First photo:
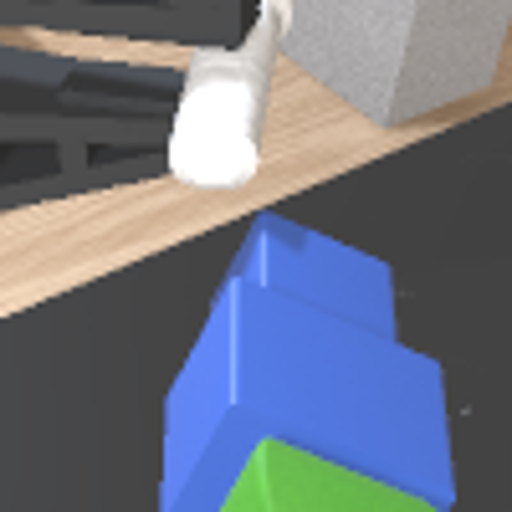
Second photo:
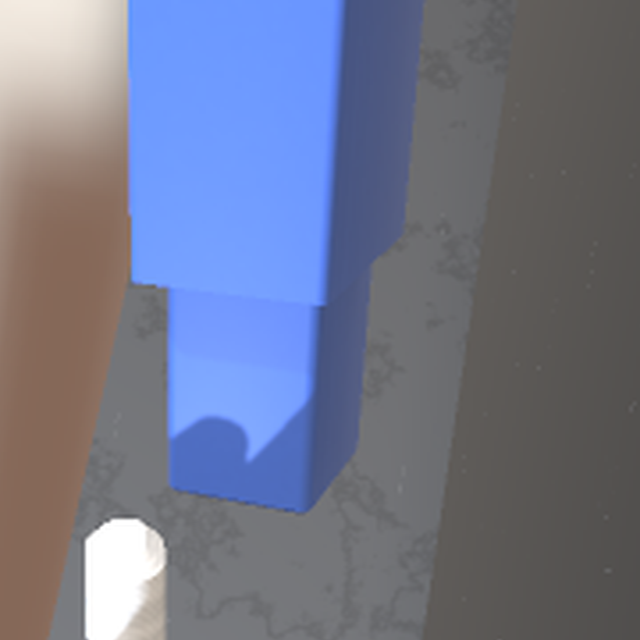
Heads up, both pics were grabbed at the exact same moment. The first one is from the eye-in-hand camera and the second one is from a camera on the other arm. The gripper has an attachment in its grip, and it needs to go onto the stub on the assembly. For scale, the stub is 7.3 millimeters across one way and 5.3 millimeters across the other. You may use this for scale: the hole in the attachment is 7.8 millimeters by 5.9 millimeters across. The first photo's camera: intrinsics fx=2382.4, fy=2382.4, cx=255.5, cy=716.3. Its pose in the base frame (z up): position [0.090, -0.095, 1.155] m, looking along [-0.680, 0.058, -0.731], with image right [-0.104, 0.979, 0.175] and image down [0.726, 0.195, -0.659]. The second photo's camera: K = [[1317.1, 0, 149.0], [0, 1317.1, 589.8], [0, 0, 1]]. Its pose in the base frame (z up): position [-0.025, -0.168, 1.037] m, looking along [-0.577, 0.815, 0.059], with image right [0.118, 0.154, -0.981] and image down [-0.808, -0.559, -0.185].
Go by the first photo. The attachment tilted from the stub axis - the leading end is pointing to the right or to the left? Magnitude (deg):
Left, 4.6 degrees

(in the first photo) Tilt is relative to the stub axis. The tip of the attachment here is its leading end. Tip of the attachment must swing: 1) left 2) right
2

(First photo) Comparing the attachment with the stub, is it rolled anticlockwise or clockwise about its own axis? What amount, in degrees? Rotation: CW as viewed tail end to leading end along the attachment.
Clockwise, 25.8 degrees

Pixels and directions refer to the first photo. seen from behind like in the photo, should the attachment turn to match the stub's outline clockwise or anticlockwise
anticlockwise

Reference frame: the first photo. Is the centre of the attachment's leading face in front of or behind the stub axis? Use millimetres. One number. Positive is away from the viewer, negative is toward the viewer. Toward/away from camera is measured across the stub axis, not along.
9

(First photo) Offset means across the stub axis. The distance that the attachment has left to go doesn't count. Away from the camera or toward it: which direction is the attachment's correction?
Toward the camera.

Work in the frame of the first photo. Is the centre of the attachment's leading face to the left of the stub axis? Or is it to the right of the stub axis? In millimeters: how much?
Right, 9 mm

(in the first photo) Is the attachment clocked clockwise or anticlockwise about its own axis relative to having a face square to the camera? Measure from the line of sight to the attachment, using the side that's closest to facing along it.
Clockwise

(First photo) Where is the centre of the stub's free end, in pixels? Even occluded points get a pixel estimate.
[211, 166]

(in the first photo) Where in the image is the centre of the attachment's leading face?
[300, 285]

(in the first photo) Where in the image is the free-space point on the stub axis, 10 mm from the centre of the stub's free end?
[199, 225]

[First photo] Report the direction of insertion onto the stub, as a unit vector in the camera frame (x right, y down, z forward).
[0.08, -0.64, 0.77]

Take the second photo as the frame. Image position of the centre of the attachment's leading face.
[265, 469]

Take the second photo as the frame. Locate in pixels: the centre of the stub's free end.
[124, 536]

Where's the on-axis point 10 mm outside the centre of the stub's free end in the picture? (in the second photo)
[121, 399]

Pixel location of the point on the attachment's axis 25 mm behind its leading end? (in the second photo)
[281, 94]

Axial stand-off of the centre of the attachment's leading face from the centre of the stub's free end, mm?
1 mm

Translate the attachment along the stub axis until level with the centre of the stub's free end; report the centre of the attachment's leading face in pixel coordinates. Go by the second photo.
[265, 478]

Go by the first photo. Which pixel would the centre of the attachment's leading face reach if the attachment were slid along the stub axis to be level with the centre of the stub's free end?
[301, 281]

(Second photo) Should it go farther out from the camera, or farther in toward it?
Farther in toward the camera, 8 mm.

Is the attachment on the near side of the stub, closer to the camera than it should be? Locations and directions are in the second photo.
No
